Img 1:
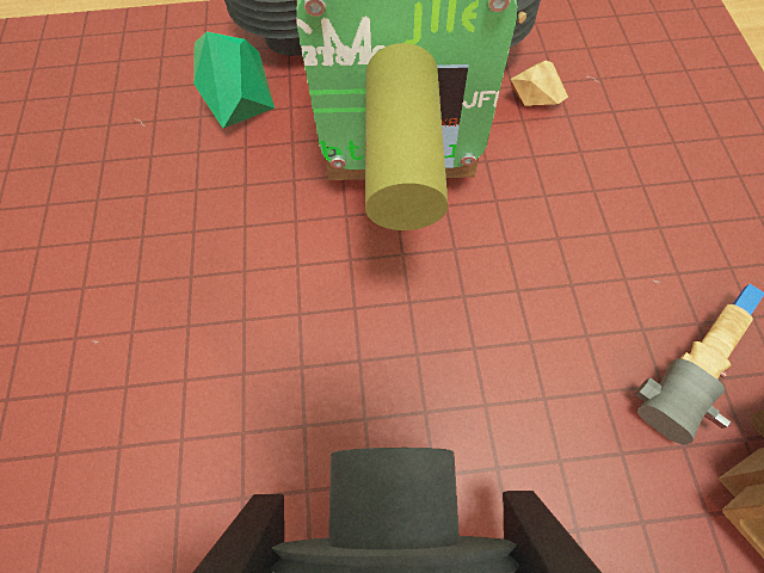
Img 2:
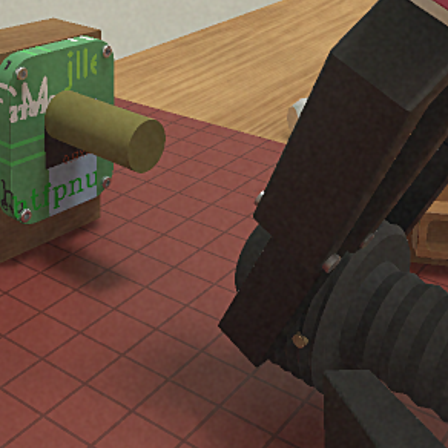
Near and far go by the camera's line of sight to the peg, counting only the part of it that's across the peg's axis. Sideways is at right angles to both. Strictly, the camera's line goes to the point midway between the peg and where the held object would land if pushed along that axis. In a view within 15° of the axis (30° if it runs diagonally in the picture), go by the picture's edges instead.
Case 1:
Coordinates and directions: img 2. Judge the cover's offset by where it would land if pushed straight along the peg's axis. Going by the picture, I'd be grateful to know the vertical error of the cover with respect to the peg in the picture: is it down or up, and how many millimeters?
Down, 19.2 mm
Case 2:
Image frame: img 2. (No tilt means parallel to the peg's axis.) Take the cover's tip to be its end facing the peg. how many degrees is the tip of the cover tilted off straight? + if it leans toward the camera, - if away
+2°
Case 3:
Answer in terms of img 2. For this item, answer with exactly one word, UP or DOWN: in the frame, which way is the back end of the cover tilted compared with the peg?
DOWN
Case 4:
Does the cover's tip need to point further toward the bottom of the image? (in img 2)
Yes
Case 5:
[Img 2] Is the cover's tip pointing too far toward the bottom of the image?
No
